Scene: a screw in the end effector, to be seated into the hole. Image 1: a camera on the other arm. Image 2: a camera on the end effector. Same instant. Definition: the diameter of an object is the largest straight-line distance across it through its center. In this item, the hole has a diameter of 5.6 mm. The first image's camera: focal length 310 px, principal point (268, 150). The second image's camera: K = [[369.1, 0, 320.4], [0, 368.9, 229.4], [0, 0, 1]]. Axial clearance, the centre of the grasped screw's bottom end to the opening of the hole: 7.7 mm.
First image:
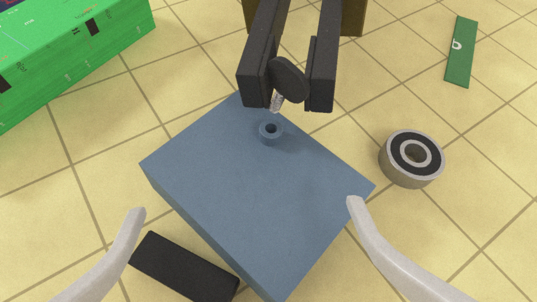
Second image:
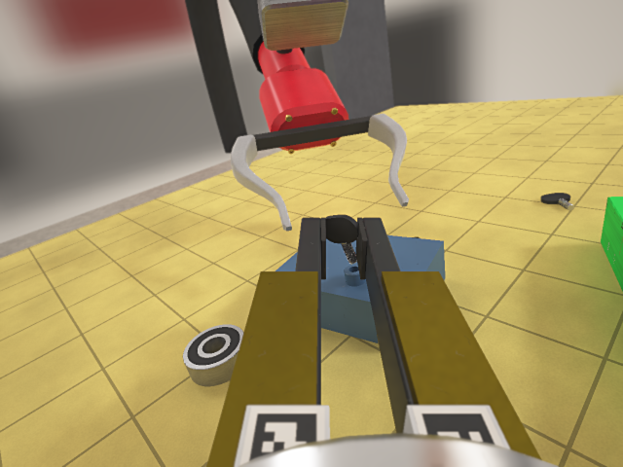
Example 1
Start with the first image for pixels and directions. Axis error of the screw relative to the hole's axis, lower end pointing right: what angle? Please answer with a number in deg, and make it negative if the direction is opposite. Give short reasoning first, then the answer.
Lower end at (273, 109)
20 mm back along its center line: (288, 78)
If it were straight, that would be at (277, 76)
The difference has a component of 10.4 px right
At about 2.59 px/mm, that's 10.4 / 2.59 = 4.0 mm
Its tail end leans asin(4.0 / 20) = 12° that way, so its lower end points left
Answer: -12

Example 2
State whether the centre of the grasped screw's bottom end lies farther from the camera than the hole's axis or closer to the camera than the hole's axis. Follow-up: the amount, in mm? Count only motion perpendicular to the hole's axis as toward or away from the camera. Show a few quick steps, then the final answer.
The first image: lower end at (273, 109), hole at (271, 128)
The second image: lower end at (353, 261), hole at (354, 269)
Let g be the gap along the axis, d the offset away from the first image's camera, and s the offset to the right in the first image
s ≈ -0.1 mm
In the first image it looks 8.5 mm out along the axis: 0.59 g + 0.81 d = 8.5
In the second image it looks 3.9 mm out along the axis: 0.85 g - 0.53 d - 0.03 s = 3.9
Solving: g = 7.7 mm, d = 4.9 mm
Answer: 4.9 mm farther
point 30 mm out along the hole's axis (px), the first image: (277, 81)
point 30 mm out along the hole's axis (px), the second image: (345, 216)
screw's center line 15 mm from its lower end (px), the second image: (342, 236)
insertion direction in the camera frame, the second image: [0.18, 0.89, 0.42]
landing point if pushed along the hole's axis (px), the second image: (355, 274)
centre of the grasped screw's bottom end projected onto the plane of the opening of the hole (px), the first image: (272, 119)
